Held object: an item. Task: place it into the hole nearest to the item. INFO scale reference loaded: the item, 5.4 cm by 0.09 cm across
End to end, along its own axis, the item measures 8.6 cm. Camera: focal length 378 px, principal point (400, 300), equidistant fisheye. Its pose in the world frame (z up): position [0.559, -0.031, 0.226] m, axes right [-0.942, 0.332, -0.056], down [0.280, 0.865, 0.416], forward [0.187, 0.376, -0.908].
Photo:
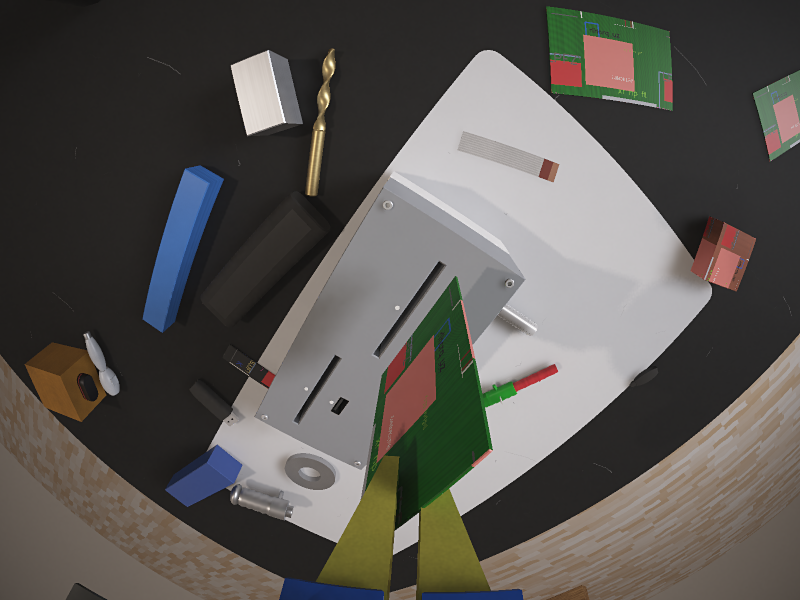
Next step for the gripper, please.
Shift the item 5 mm left and 4 mm away from the camera. Then push it straight in.
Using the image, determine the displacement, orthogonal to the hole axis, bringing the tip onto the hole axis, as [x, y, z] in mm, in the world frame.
[5.8, 1.7, 0.0]
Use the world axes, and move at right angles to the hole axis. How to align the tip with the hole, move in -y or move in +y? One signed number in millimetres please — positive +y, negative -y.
2
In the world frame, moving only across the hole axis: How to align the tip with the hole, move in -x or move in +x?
+x
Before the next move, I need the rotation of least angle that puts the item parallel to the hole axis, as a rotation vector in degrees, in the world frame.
[0, 0, 0]
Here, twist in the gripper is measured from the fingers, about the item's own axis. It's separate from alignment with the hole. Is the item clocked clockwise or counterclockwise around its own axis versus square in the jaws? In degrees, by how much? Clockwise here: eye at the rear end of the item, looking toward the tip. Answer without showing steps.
31° clockwise
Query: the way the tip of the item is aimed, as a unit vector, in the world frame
[0.00, 0.01, -1.00]
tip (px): (417, 329)
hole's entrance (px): (406, 313)
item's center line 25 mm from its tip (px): (415, 364)
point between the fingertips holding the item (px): (410, 465)
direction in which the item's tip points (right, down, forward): [0.06, -0.41, 0.91]
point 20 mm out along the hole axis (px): (404, 335)
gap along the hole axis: 21 mm
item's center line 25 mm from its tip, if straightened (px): (415, 364)
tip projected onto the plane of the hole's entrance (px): (417, 306)
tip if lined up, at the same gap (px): (404, 336)
